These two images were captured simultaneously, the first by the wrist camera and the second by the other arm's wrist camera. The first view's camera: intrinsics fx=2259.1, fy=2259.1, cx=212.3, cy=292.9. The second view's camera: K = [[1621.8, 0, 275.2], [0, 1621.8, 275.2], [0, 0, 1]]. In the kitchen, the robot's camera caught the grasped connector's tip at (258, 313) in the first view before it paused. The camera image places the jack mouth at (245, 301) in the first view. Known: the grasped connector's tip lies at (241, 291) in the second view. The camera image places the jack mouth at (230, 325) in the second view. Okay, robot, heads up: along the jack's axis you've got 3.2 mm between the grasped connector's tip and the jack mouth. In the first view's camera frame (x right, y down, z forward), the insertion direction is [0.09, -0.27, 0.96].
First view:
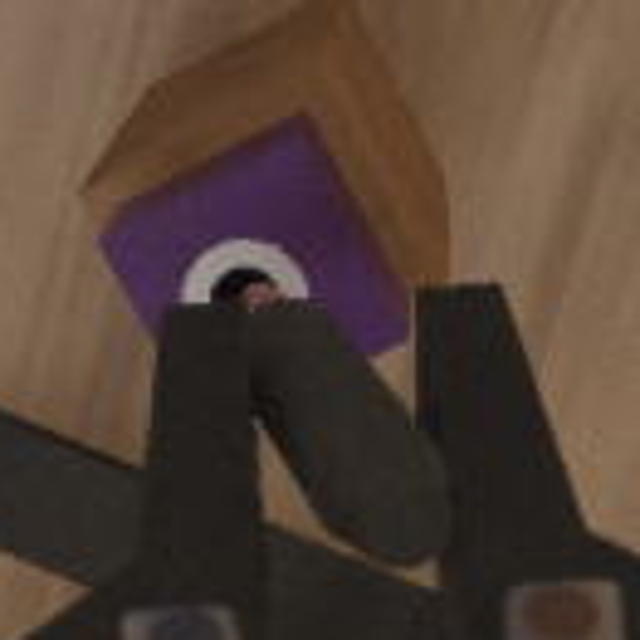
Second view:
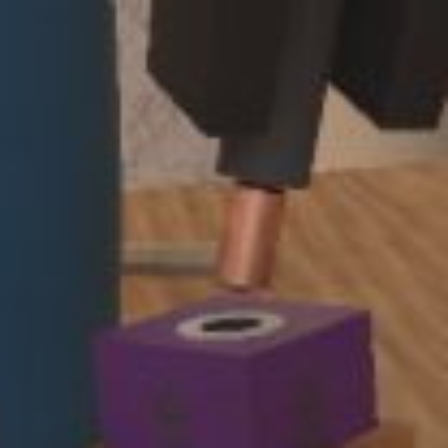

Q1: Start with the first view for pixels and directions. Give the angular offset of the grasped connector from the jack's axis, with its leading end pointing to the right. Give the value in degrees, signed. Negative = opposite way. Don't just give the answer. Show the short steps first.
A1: Leading end at (258, 313)
30 mm back along its center line: (344, 435)
If it were straight, that would be at (226, 433)
The difference has a component of 114.2 px to the right
At about 14.18 px/mm, that's 114.2 / 14.18 = 8.1 mm
Its rear end leans asin(8.1 / 30) = 16° that way, so its leading end points to the left
So: -16
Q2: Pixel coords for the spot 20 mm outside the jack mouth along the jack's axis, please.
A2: (224, 374)
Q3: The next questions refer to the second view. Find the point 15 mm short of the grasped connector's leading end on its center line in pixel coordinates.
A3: (268, 141)
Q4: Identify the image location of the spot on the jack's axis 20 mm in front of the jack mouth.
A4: (213, 123)
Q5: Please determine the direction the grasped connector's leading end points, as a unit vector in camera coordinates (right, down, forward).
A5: [-0.18, 0.98, 0.11]
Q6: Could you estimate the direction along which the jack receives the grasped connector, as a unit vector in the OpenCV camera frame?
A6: [0.08, 0.98, 0.20]
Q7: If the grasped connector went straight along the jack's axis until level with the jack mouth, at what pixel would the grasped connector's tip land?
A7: (243, 323)
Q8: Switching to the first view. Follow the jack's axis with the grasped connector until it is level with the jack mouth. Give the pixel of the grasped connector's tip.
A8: (261, 302)
